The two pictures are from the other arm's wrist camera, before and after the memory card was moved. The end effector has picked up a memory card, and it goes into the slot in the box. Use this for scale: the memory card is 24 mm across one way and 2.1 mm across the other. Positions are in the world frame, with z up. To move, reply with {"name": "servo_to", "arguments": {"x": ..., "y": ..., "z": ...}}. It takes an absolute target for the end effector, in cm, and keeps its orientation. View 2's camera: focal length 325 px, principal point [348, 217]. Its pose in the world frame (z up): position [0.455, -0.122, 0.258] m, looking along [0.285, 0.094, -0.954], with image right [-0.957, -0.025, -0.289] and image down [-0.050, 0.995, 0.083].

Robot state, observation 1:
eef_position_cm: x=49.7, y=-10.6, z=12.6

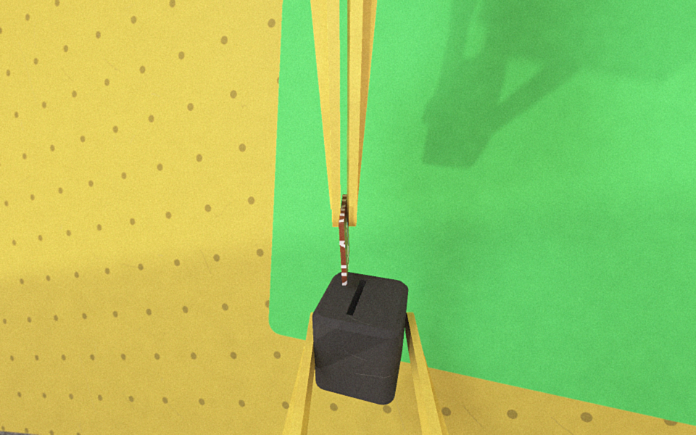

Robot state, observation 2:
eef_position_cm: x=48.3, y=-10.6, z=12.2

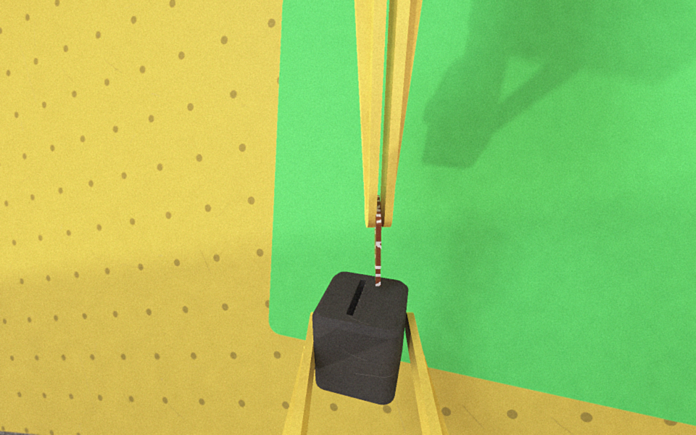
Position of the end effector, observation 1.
x=49.7, y=-10.6, z=12.6

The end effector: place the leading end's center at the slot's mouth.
{"name": "servo_to", "arguments": {"x": 48.9, "y": -9.6, "z": 13.5}}
